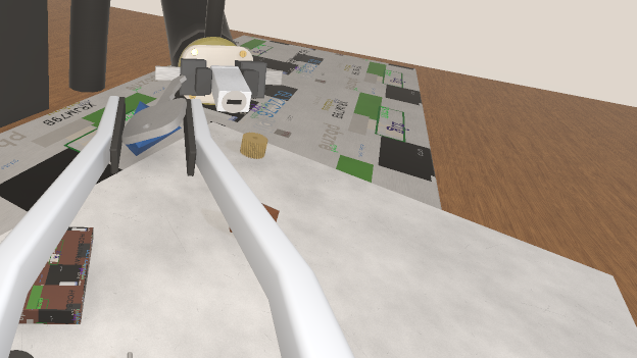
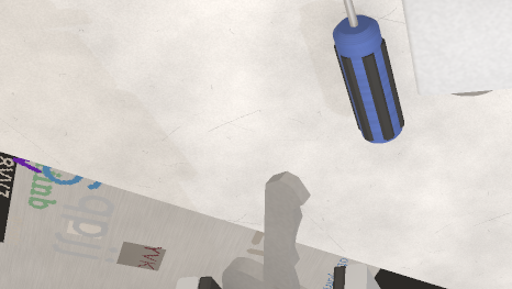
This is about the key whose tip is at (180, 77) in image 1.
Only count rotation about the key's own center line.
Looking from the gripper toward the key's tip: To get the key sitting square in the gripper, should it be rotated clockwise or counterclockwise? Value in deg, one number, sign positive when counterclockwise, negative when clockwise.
-27
